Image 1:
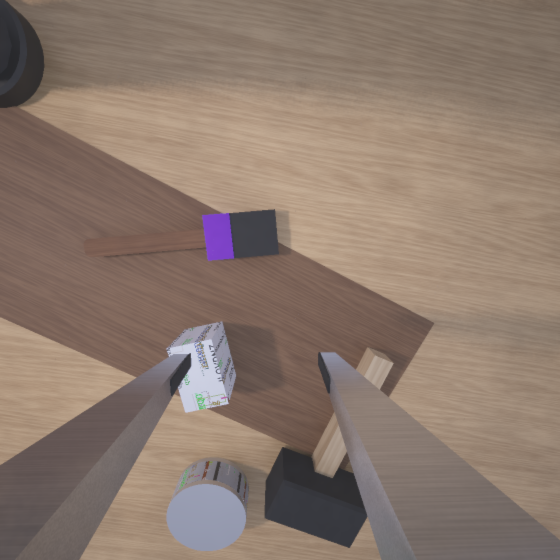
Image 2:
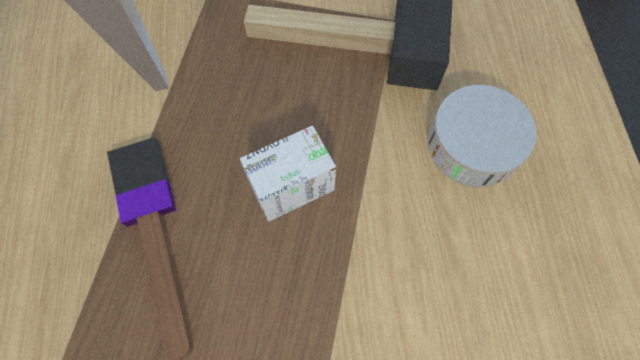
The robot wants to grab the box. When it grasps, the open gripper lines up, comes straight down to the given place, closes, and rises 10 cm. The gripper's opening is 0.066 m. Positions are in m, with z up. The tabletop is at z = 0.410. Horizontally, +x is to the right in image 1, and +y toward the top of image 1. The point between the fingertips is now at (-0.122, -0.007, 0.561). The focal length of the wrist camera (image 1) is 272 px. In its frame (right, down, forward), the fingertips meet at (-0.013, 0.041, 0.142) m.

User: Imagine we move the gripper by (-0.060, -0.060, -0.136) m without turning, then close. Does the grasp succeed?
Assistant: Yes

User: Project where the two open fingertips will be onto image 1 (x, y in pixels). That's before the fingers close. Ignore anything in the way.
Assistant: (175, 356) and (239, 355)

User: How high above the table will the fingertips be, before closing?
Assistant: 0.015 m

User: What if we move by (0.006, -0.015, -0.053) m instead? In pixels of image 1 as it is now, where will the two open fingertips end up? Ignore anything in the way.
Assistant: (222, 346) and (313, 345)

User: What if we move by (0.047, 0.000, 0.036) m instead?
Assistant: (284, 399) and (450, 396)

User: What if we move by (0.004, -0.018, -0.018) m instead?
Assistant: (209, 374) and (319, 373)

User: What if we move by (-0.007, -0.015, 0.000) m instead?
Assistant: (179, 386) and (304, 384)

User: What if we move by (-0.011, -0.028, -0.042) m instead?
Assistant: (195, 371) and (291, 370)

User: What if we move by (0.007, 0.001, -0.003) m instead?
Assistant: (206, 354) and (330, 353)

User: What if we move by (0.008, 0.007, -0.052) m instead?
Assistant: (223, 317) and (317, 316)
